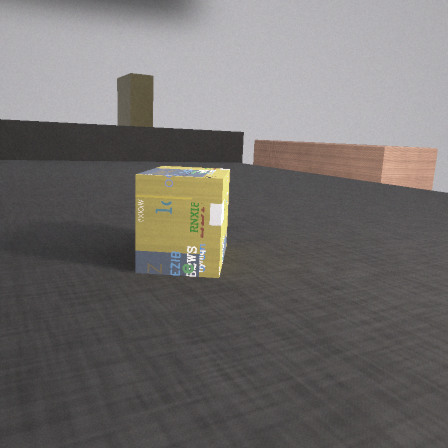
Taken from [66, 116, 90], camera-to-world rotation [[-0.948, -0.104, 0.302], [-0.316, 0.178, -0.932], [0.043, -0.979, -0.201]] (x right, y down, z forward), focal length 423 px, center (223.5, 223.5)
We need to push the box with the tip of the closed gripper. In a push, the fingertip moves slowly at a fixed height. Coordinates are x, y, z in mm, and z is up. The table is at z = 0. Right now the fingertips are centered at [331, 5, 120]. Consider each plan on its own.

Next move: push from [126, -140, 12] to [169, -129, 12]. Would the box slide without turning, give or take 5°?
No

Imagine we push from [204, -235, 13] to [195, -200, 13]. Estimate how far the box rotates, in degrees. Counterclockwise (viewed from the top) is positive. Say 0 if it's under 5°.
0

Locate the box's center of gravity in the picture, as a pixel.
[187, 215]
